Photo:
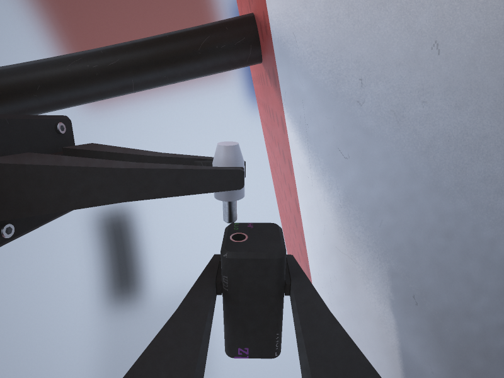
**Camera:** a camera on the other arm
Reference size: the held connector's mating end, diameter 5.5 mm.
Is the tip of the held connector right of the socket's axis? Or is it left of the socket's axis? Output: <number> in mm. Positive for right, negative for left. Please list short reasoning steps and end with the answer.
Tip at (230, 221), socket at (238, 237)
Gap along the axis ≈ 8.0 mm
Pushed straight in, it lands at (230, 238)
Its miss has a component of 8.1 px left
Scale that way ≈ 2.45 px/mm
Offset = 8.1 / 2.45 = 3.3 mm
So: -3.3
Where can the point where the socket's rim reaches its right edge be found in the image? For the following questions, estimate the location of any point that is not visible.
(245, 237)
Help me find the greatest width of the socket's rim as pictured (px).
14 px
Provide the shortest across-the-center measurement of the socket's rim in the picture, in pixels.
7 px
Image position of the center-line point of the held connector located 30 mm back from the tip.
(228, 146)
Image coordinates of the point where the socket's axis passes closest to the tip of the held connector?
(238, 219)
